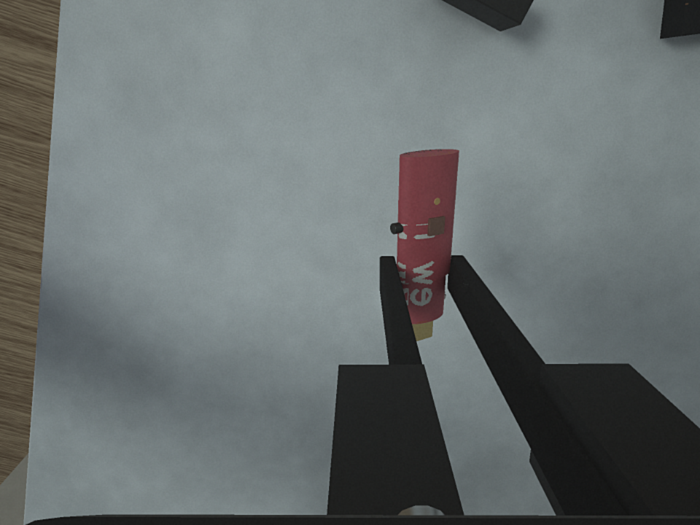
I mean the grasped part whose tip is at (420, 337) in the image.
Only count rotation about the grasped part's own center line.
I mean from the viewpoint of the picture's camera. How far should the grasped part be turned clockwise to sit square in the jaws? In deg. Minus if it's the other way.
+27

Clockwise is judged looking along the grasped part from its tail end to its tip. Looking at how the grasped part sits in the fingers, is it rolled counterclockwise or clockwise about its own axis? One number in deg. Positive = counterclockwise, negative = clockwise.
+27
